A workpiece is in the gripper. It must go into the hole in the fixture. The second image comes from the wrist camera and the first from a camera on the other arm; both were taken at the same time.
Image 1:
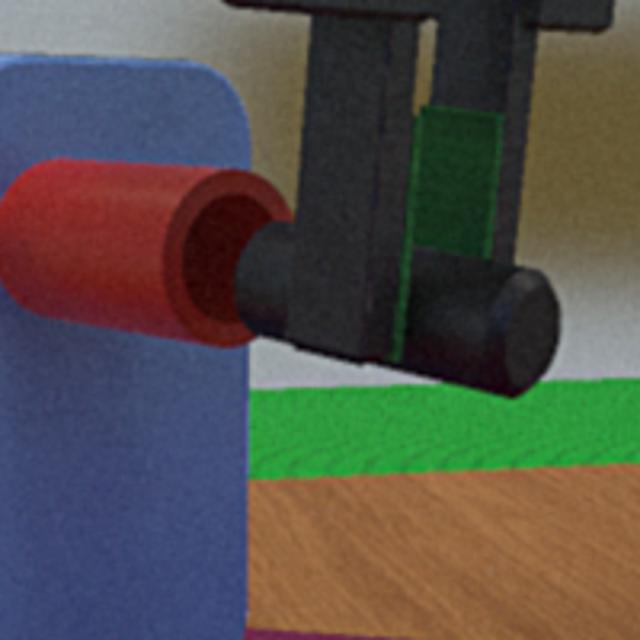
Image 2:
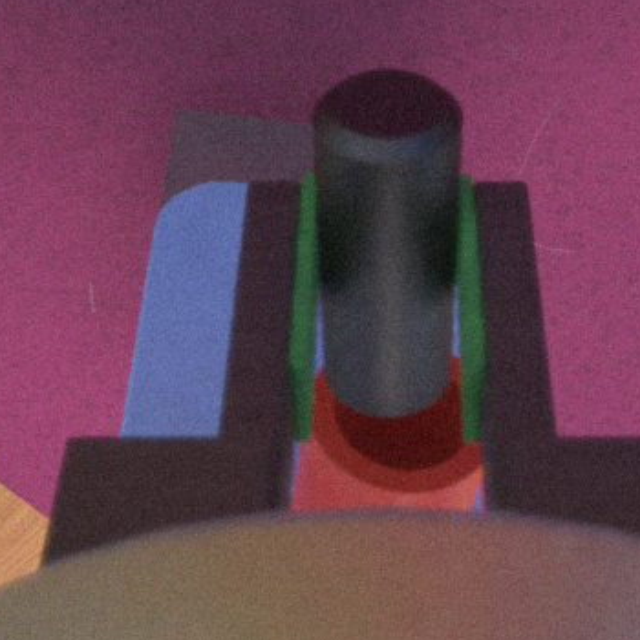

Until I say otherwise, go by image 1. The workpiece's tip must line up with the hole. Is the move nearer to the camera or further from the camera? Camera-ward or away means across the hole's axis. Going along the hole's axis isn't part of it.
nearer

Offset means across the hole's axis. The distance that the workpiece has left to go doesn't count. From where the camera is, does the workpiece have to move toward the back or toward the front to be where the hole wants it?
front

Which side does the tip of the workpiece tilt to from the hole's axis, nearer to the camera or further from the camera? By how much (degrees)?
9° nearer

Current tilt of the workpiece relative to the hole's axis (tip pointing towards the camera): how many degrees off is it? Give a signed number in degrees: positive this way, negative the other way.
9
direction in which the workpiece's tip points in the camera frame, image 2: [0.00, 0.73, 0.68]
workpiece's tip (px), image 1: (265, 277)
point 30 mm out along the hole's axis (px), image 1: (424, 281)
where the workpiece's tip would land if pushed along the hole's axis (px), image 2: (383, 394)

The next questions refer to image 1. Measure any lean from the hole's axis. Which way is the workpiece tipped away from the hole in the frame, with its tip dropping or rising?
rising

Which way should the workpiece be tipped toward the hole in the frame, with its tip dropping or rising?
dropping
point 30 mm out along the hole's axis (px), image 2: (451, 220)
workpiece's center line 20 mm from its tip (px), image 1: (406, 308)
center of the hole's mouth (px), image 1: (233, 259)
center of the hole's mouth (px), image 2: (402, 411)
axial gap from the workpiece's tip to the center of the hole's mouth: 3 mm

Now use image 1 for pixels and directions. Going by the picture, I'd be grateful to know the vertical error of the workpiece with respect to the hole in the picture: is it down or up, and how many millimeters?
Down, 2 mm
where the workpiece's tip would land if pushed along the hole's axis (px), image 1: (247, 275)
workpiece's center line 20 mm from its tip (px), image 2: (387, 237)
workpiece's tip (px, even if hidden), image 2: (387, 377)

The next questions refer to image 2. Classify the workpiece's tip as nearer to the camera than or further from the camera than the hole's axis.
further

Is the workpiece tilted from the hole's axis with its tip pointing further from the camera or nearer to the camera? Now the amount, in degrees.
4° nearer

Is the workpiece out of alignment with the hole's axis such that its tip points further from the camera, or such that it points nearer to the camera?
nearer
